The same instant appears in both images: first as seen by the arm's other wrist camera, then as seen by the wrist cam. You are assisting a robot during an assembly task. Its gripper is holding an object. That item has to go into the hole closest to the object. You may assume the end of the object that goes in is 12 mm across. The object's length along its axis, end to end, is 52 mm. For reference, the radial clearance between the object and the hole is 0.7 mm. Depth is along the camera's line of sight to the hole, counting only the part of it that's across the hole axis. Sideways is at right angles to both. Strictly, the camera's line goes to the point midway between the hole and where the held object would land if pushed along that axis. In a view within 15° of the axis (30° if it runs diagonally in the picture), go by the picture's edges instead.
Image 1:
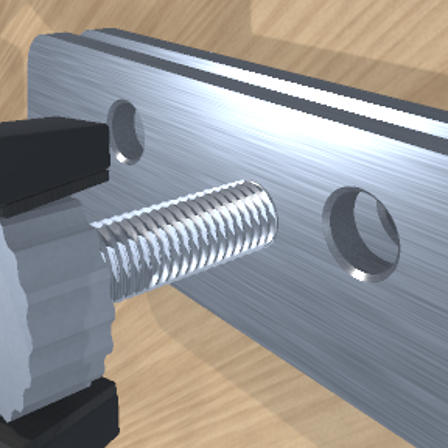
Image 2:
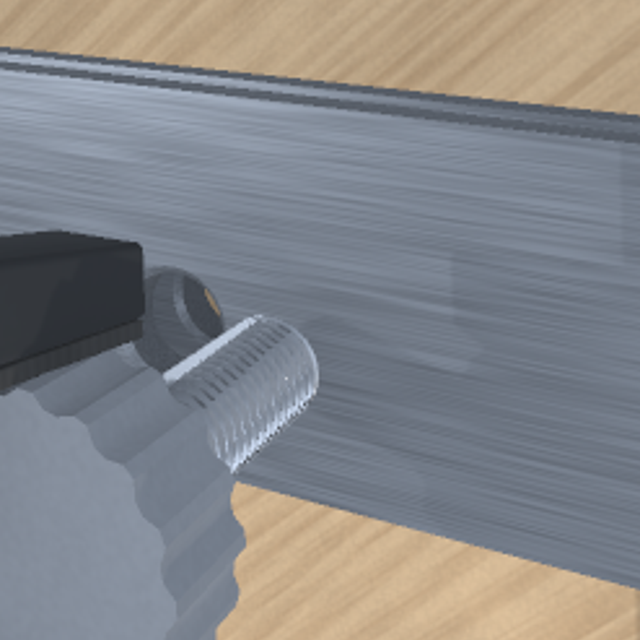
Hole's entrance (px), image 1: (359, 233)
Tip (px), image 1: (255, 212)
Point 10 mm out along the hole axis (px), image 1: (319, 249)
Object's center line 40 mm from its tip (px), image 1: (57, 277)
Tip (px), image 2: (272, 366)
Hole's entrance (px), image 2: (170, 327)
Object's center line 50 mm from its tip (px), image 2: (20, 563)
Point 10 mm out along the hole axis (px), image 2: (131, 350)
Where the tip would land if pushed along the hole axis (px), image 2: (295, 348)
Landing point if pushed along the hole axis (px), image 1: (282, 203)
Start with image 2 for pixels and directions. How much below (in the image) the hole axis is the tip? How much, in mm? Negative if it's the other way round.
0
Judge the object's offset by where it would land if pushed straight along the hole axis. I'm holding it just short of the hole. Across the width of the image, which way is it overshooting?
To the right.
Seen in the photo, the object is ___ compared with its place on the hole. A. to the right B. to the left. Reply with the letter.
A
